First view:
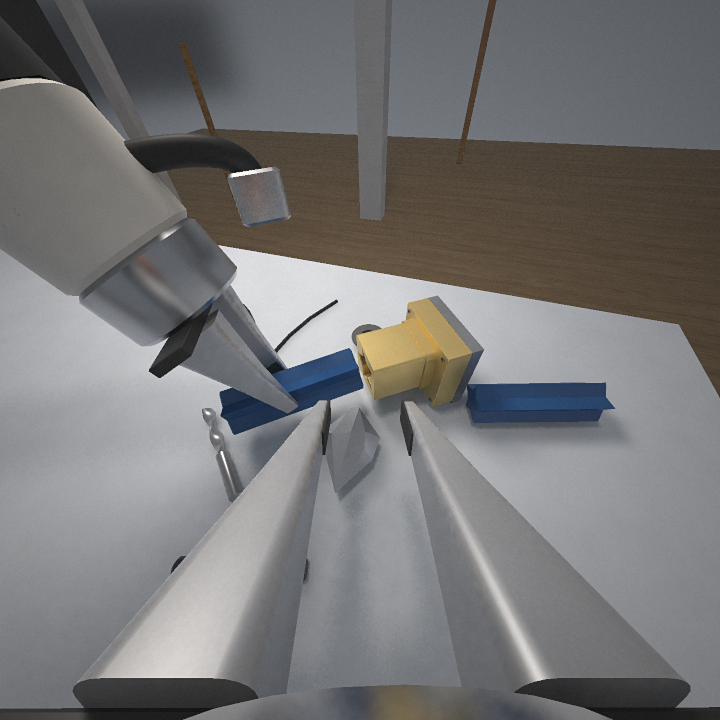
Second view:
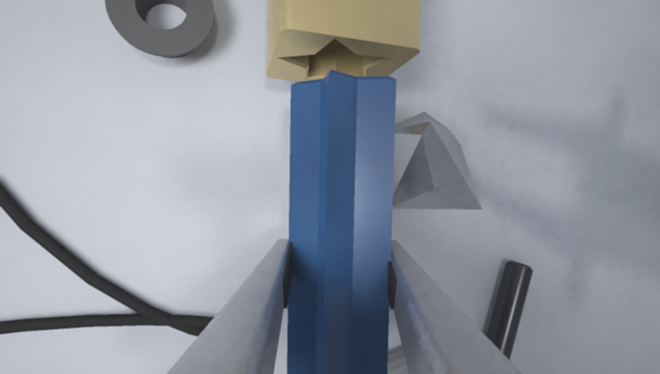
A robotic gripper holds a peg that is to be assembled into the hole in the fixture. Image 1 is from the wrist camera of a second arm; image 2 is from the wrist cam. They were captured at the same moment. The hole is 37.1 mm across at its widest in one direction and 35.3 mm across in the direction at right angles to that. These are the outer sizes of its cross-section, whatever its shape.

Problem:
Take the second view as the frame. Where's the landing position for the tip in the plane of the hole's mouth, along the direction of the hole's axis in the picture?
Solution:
[346, 59]
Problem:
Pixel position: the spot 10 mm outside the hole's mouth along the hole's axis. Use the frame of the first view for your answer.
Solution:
[354, 370]
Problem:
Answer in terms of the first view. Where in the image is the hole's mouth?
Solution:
[365, 368]
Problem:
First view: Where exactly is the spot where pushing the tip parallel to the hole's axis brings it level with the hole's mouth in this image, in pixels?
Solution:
[365, 365]
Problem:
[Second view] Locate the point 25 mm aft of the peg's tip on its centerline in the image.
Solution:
[344, 154]
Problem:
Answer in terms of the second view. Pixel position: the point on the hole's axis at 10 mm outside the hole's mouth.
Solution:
[335, 92]
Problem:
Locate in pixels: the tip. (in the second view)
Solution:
[345, 82]
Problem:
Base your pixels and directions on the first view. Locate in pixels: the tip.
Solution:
[356, 367]
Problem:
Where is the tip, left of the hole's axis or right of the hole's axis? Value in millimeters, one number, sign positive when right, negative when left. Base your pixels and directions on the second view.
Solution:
+4
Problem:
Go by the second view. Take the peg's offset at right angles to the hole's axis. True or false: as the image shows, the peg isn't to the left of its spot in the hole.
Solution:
True
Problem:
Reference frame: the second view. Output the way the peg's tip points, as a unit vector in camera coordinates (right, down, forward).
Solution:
[0.02, -1.00, -0.06]
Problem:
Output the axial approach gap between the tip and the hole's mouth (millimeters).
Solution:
8
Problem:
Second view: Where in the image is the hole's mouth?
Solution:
[335, 65]
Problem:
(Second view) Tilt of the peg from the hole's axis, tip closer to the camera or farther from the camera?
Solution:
Closer
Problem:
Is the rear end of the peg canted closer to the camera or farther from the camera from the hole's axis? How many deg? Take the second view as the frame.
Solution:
5° farther
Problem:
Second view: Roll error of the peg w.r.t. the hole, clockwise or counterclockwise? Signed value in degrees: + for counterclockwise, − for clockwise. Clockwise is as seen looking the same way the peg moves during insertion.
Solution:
+16
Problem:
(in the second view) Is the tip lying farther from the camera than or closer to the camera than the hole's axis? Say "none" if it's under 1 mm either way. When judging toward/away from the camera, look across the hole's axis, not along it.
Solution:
Closer
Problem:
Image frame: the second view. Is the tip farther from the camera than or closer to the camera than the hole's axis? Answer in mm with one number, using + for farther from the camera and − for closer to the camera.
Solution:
-5
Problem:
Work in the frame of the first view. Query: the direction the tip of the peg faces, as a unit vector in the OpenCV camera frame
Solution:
[0.94, -0.33, 0.13]
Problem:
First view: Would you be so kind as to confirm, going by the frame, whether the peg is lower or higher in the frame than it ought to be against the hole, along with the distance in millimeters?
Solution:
Higher, 2 mm
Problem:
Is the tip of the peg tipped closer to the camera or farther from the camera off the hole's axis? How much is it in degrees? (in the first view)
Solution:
3° closer
